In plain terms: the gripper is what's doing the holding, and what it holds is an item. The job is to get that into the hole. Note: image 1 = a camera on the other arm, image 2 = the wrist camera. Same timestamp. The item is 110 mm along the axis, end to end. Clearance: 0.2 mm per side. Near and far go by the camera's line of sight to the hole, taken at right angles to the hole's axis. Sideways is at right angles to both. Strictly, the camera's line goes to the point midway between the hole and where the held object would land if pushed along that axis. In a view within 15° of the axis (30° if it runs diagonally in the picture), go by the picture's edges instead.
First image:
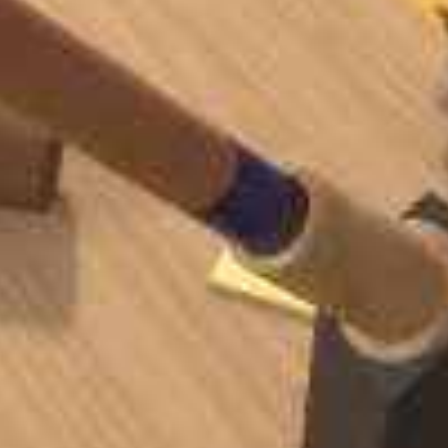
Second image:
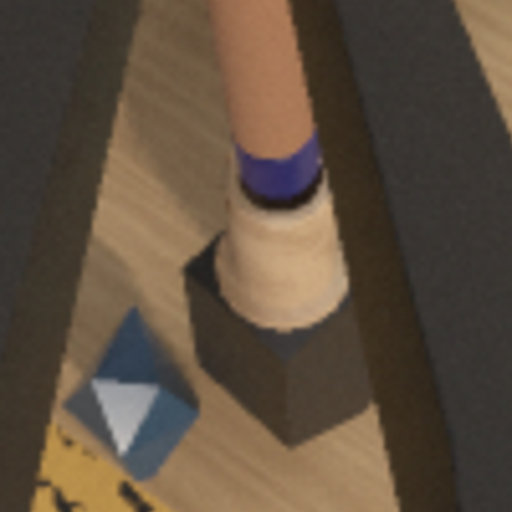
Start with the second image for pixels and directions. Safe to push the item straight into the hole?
Not yet. Swing the item's back end 3 degrees to the right, pivoting on its leading end. Then push it straight in.
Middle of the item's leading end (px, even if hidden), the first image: [256, 205]
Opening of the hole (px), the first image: [271, 214]
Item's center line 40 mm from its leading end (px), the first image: [24, 60]
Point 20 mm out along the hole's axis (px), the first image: [157, 148]
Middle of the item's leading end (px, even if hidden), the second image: [279, 163]
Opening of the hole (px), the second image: [280, 174]
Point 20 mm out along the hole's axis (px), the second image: [276, 94]
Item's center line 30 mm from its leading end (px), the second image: [259, 37]
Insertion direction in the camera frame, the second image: [-0.02, 0.60, 0.80]
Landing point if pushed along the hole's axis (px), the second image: [279, 174]
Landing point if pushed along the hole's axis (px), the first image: [271, 214]
